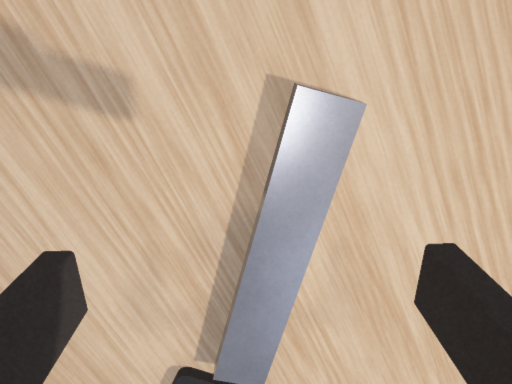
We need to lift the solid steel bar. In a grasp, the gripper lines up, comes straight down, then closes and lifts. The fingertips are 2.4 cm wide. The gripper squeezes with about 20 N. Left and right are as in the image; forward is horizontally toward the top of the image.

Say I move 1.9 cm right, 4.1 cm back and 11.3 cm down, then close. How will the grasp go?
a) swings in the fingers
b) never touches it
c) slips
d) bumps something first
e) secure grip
a

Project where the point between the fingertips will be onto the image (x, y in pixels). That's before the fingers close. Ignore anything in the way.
[278, 225]

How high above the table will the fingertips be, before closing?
0.8 cm

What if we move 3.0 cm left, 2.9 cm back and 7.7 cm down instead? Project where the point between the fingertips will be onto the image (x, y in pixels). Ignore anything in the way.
[196, 237]

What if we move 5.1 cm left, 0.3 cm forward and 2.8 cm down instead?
[121, 228]

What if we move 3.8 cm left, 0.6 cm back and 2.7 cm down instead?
[155, 250]

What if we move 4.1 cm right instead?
[378, 274]
